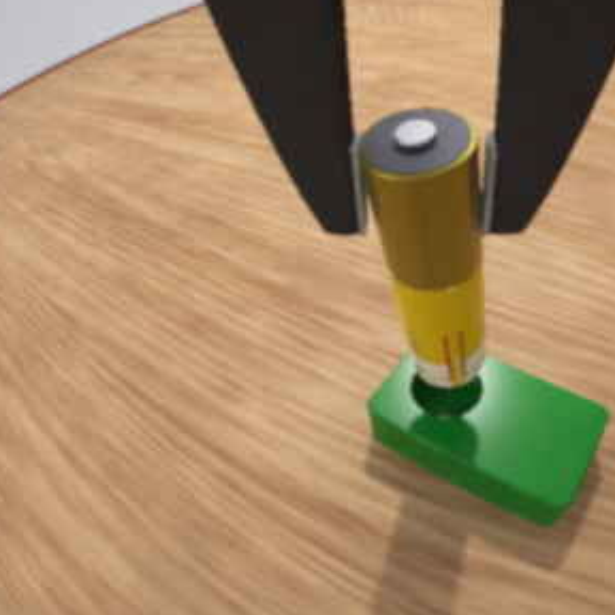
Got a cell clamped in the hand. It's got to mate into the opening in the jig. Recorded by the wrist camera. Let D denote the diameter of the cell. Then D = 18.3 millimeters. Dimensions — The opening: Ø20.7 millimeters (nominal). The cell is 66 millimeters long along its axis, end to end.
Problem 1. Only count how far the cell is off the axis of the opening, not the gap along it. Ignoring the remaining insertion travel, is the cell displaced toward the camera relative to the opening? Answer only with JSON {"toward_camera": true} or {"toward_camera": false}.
{"toward_camera": true}
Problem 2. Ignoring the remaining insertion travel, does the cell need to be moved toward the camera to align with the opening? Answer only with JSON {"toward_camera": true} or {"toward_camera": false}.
{"toward_camera": false}
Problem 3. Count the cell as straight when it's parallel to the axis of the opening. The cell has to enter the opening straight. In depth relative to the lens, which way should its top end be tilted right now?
Away from the lens
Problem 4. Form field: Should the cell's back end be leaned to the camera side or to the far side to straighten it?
The back end should be leaned 8° to the far side.
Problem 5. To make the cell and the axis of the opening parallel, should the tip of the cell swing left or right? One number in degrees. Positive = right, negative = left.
-6
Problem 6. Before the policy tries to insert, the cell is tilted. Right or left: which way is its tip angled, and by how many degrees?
Right, 6 degrees
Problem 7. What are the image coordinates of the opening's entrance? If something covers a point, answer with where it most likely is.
(446, 386)
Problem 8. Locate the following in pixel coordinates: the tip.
(449, 354)
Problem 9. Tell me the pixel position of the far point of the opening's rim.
(448, 357)
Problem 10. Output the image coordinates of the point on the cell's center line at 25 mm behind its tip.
(440, 296)
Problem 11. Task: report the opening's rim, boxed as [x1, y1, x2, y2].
[410, 357, 483, 418]
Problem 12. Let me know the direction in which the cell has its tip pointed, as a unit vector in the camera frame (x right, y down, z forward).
[0.13, 0.66, 0.74]
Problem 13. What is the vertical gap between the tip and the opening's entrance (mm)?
18.5
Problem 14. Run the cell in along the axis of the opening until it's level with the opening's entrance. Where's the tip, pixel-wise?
(446, 394)
